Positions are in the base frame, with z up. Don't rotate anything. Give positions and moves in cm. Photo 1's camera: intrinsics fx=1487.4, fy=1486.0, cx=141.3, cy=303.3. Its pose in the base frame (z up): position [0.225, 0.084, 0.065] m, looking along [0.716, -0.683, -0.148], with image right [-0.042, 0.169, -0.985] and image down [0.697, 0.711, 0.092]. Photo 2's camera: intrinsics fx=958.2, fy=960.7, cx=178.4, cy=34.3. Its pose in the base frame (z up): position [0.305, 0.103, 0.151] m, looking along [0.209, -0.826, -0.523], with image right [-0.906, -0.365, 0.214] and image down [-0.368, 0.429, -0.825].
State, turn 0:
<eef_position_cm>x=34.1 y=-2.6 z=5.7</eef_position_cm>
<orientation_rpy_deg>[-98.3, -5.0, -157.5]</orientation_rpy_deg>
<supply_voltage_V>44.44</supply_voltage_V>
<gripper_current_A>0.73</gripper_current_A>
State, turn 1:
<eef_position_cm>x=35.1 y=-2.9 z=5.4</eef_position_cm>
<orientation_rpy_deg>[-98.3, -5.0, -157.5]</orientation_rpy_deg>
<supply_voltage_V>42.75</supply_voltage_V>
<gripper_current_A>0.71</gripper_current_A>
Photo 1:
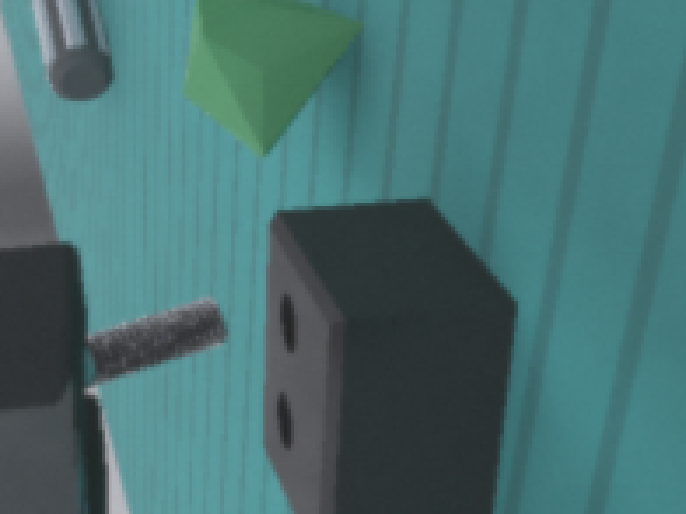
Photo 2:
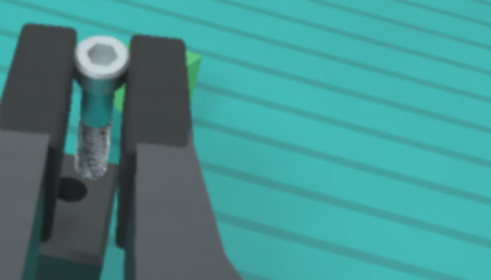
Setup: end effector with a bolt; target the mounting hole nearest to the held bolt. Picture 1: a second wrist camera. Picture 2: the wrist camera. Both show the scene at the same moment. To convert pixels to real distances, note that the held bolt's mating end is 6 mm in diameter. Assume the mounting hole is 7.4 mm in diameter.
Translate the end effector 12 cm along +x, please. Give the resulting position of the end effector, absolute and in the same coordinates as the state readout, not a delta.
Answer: x=47.1 y=-2.9 z=5.4
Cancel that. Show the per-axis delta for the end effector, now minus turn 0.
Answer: x=1.0 y=-0.3 z=-0.3
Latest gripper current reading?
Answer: 0.71 A
